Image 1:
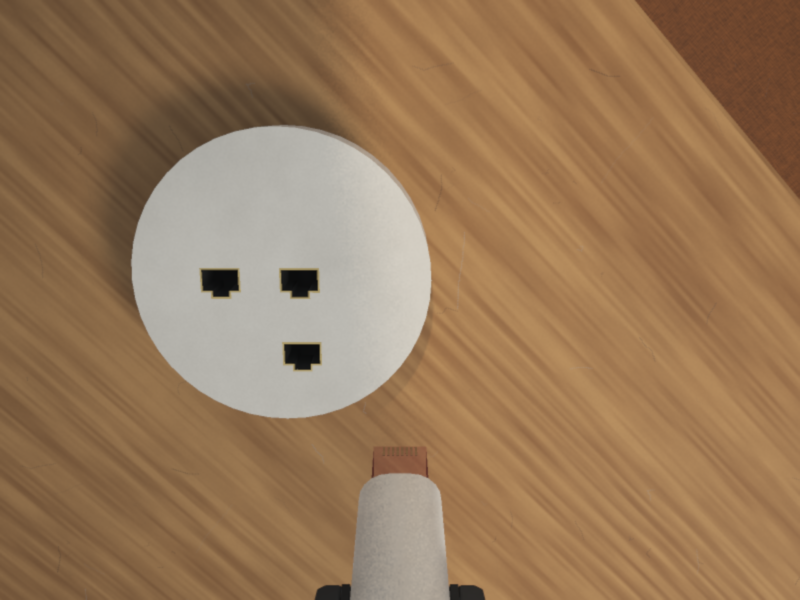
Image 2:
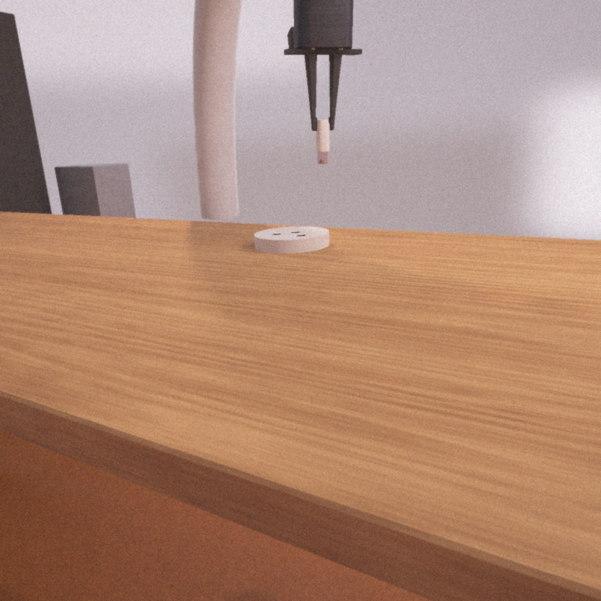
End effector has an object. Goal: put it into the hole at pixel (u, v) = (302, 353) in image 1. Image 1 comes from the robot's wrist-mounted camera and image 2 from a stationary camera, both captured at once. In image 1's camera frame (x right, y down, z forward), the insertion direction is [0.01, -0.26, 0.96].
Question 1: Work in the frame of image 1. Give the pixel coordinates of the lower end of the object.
(400, 458)
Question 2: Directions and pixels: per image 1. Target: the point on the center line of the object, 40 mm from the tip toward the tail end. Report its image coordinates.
(400, 592)
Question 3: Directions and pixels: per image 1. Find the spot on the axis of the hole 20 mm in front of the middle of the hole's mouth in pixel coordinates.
(293, 375)
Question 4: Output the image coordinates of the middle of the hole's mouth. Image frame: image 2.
(301, 235)
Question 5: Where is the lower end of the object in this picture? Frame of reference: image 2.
(322, 163)
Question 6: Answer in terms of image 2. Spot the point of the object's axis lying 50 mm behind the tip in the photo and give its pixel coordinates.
(322, 121)
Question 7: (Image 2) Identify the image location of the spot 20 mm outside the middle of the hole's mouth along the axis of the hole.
(300, 220)
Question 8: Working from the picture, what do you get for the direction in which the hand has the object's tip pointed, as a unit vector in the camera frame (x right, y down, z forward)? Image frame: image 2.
[0.01, 0.92, 0.38]
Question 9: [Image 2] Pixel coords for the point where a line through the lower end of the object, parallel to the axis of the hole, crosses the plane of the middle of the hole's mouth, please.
(324, 232)
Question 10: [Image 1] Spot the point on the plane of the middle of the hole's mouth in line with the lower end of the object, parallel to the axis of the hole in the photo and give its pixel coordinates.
(402, 335)
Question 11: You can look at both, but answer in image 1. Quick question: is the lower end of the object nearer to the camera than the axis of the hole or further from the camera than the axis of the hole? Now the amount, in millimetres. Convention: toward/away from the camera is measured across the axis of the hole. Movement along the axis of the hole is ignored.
Nearer, 14.4 mm
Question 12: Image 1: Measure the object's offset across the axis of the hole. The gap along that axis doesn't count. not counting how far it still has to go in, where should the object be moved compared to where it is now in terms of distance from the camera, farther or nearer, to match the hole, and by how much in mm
farther, 14.4 mm
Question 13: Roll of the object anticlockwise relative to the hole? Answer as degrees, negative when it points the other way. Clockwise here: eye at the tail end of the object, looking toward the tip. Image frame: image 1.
0
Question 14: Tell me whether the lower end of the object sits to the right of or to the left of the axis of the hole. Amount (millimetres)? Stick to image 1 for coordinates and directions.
Right, 31.9 mm
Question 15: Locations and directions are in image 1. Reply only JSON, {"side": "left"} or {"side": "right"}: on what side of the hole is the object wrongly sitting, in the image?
{"side": "right"}
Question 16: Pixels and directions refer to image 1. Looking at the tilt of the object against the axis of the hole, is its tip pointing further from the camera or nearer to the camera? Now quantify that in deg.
Nearer, 5 degrees
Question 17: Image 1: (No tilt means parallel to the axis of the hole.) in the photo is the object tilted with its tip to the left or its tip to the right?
left
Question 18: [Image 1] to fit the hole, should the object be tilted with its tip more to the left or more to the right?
right
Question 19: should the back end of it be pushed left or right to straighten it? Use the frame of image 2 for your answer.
left
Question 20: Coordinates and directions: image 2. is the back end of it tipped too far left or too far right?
right
